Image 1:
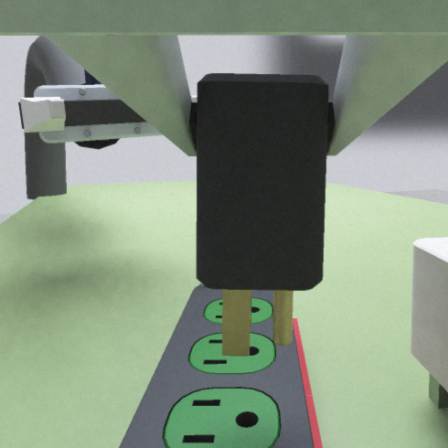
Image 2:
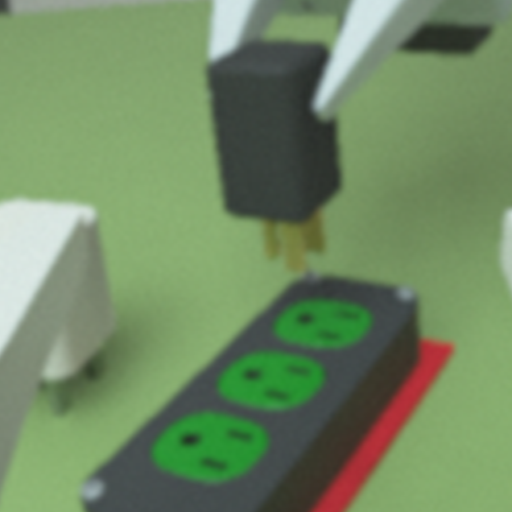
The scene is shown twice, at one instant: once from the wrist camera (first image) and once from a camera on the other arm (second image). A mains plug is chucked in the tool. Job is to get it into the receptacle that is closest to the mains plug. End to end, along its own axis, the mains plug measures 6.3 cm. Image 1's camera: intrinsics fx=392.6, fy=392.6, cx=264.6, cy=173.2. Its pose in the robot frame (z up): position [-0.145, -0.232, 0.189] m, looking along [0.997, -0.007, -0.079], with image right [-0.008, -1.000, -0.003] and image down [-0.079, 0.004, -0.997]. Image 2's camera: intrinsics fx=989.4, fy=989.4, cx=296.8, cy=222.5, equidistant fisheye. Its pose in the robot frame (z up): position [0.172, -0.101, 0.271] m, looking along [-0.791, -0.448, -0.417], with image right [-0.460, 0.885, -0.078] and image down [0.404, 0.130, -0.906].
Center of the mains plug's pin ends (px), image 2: (291, 259)
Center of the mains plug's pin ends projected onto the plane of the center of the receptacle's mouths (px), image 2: (296, 317)
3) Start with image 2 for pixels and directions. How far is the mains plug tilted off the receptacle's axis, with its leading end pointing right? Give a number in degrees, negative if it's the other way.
1
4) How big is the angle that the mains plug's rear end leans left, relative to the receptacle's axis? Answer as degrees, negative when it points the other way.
1
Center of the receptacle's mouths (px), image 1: (223, 419)
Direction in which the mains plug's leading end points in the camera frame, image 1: [-0.02, 1.00, 0.08]
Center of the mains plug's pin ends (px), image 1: (258, 341)
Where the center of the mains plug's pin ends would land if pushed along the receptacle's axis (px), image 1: (258, 418)
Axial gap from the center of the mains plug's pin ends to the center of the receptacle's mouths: 20 mm
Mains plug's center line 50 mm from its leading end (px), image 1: (262, 137)
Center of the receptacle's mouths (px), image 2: (323, 322)
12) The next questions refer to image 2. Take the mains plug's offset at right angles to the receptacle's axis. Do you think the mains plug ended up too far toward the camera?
No
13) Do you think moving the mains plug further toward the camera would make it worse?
No
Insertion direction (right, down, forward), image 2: [0.08, 0.91, 0.42]
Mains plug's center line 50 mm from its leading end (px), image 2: (272, 96)
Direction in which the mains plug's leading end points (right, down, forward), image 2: [0.10, 0.91, 0.41]
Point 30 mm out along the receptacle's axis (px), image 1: (222, 302)
